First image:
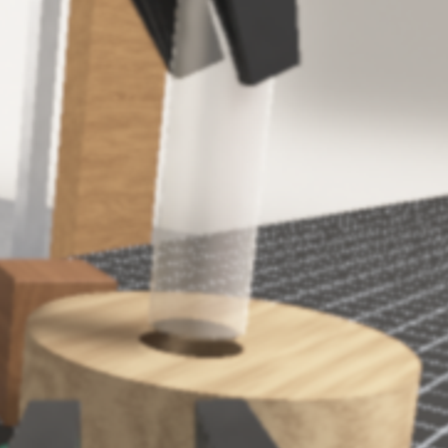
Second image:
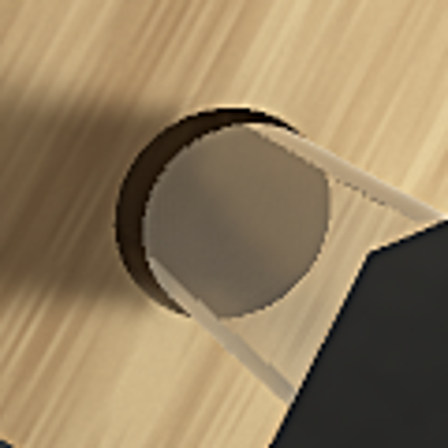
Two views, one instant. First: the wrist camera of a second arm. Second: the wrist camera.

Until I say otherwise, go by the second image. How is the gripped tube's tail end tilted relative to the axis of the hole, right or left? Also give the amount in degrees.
0 deg

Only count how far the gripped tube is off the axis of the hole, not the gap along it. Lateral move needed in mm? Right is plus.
-0.8 mm

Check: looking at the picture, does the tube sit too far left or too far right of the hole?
Too far right
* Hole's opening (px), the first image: (191, 343)
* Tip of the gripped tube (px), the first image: (195, 329)
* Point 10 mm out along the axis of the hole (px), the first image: (195, 303)
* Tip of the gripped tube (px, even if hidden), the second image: (243, 222)
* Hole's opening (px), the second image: (225, 215)
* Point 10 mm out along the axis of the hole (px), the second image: (257, 239)
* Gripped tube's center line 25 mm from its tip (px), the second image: (335, 288)
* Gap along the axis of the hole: 3.6 mm
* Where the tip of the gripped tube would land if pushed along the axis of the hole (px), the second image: (231, 213)
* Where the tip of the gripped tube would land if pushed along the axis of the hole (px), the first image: (194, 343)

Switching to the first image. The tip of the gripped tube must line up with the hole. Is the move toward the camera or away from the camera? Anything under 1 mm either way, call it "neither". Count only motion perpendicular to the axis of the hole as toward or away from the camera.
neither

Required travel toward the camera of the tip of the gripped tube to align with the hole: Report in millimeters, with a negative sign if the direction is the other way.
0.1
